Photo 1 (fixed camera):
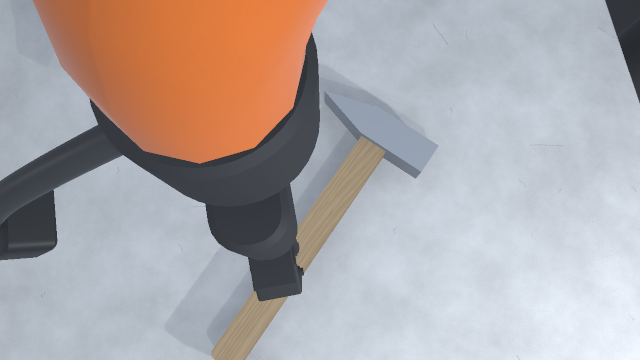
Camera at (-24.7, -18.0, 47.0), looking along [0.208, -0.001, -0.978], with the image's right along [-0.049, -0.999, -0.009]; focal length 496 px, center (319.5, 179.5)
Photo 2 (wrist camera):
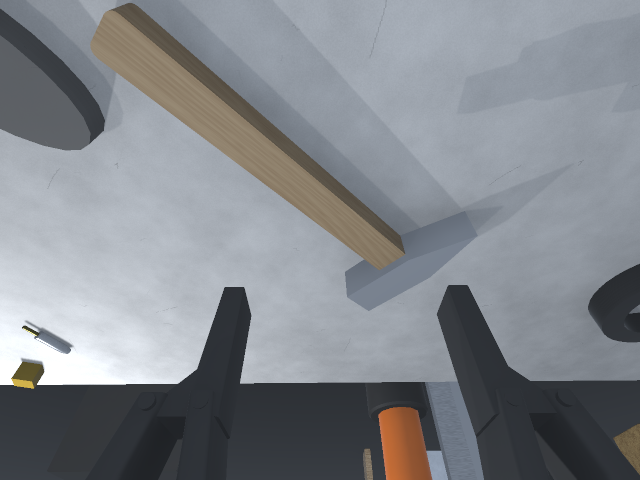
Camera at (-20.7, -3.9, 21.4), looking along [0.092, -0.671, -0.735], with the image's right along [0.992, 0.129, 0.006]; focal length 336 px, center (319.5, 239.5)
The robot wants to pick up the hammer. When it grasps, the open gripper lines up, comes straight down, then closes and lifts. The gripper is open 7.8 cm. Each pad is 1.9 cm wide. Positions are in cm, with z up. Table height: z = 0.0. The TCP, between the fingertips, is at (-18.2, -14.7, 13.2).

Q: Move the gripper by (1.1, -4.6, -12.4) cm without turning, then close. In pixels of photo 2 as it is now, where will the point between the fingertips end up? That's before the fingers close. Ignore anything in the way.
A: (338, 207)

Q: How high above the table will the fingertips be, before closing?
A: 0.7 cm

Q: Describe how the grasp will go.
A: It swings in the fingers, since they grip too far from its center of mass.
